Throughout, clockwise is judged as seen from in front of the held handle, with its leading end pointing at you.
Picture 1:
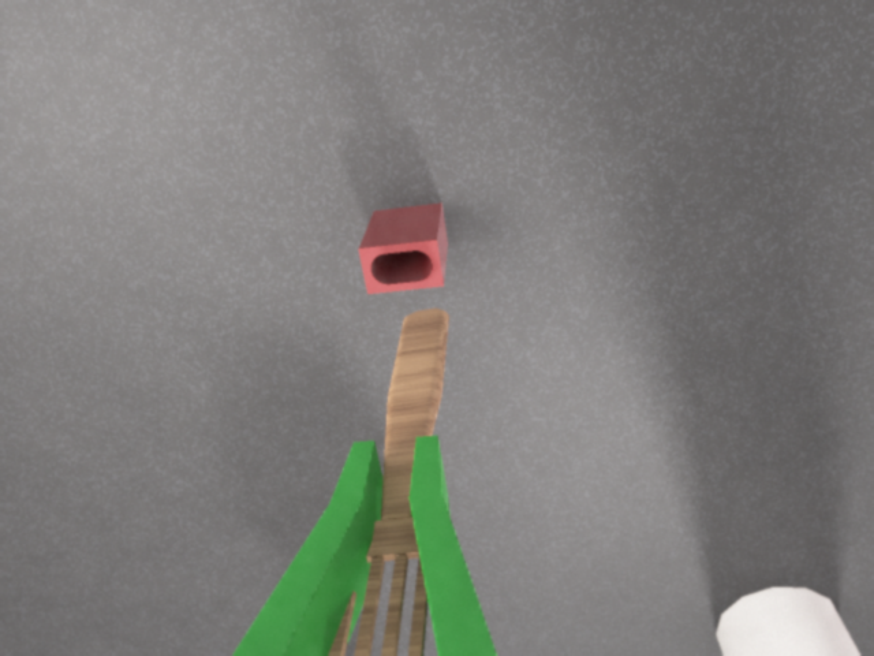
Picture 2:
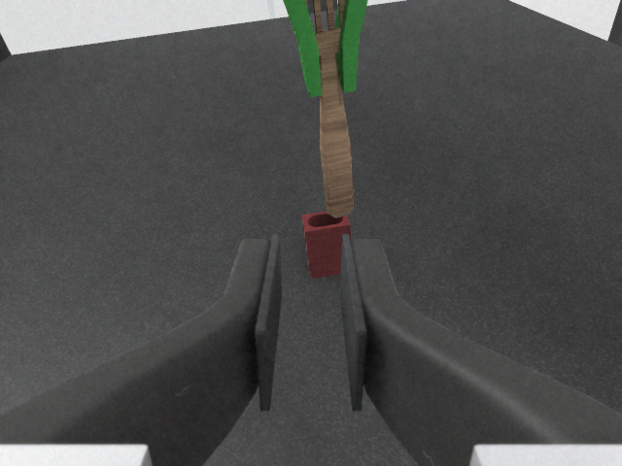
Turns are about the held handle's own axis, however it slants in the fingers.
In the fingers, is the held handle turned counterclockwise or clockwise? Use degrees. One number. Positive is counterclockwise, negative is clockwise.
-5

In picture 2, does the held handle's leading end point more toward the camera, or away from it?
Away
